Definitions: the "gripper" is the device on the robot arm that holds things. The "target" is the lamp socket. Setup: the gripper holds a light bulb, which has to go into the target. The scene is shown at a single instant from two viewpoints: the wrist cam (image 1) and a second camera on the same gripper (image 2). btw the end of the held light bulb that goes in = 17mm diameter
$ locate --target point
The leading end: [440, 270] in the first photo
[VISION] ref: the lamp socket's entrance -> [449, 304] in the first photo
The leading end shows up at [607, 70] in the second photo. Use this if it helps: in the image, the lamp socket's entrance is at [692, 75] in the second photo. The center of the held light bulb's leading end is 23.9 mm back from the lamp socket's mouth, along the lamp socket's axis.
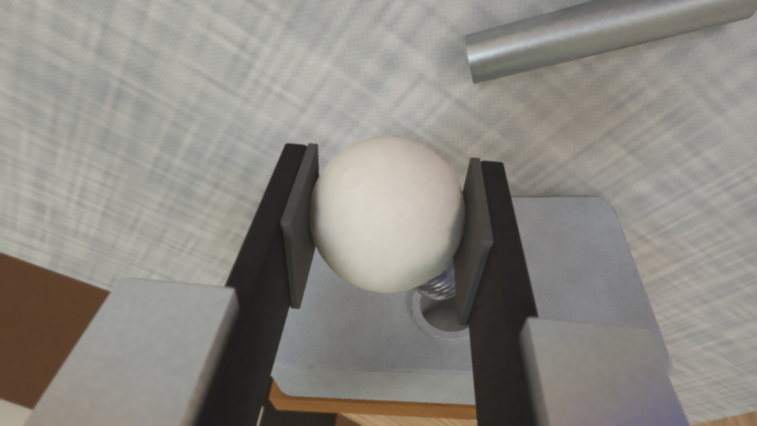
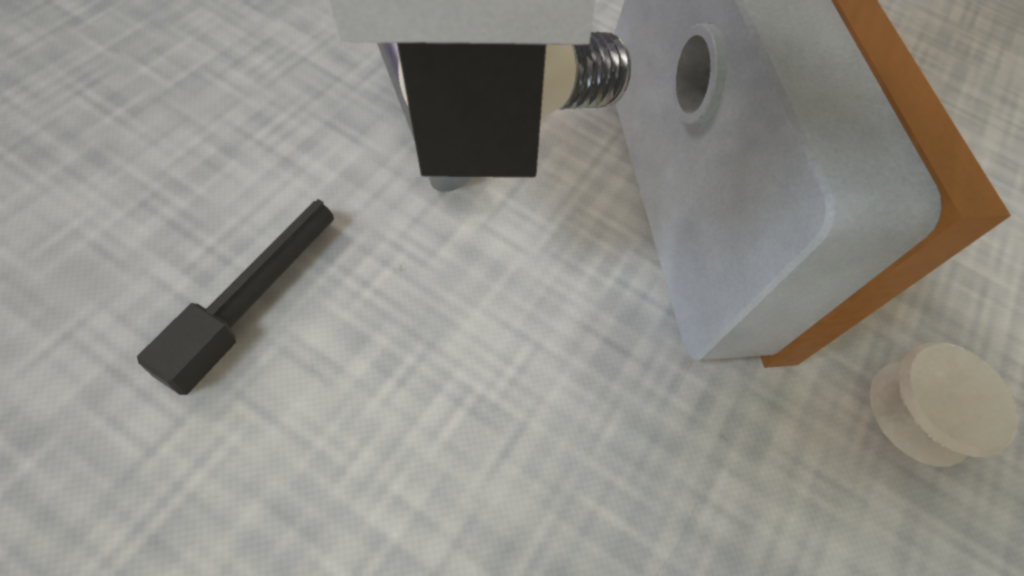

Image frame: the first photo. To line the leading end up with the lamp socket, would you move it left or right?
right

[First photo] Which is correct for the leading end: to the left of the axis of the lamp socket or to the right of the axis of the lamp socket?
left

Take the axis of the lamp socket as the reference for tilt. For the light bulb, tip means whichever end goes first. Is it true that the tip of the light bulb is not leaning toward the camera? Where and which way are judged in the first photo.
Yes

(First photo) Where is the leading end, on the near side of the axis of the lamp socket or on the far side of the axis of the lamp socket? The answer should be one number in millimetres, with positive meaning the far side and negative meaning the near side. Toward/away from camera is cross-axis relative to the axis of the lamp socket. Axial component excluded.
-4.2

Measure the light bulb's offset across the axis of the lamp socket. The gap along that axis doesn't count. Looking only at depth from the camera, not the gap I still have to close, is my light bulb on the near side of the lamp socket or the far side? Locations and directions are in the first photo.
It's on the near side.

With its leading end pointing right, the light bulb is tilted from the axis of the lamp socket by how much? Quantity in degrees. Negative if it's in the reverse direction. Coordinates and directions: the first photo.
+17

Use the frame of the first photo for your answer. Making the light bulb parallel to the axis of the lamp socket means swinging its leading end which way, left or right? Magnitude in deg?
left, 17°

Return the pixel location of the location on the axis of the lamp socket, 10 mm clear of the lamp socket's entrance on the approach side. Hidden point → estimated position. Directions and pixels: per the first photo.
[450, 286]

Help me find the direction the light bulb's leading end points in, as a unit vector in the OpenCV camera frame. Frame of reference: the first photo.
[0.42, 0.41, 0.81]

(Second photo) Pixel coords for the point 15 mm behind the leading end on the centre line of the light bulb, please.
[557, 70]

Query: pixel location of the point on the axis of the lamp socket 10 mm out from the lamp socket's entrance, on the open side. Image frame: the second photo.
[654, 74]

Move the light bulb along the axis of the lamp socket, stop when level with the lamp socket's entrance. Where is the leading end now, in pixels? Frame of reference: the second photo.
[701, 71]

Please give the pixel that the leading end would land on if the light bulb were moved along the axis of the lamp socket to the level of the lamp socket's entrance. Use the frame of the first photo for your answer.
[439, 315]

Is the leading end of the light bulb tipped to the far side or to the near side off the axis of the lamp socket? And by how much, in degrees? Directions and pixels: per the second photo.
far side, 25°

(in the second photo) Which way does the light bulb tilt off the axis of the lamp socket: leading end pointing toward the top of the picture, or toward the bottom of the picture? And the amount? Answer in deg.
0°
